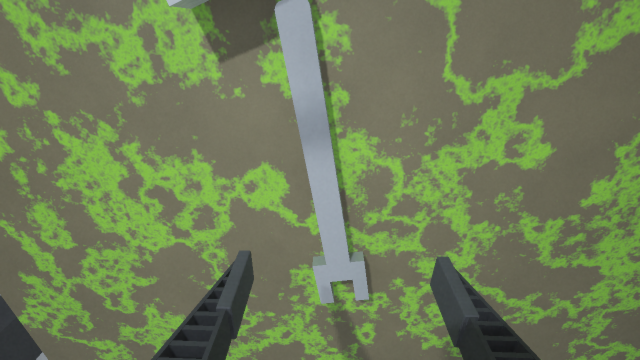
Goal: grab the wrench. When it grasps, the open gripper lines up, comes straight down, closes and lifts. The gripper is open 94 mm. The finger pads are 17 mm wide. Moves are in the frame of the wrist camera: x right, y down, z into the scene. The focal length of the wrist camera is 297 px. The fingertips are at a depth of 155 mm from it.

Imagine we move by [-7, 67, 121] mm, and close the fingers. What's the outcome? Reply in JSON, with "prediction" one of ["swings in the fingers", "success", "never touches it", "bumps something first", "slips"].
{"prediction": "swings in the fingers"}

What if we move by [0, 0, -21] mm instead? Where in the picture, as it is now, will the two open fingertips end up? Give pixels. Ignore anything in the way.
[242, 278] and [450, 284]

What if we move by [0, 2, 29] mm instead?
[263, 255] and [414, 259]

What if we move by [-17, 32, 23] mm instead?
[232, 306] and [389, 311]

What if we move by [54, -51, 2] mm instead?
[355, 168] and [534, 173]
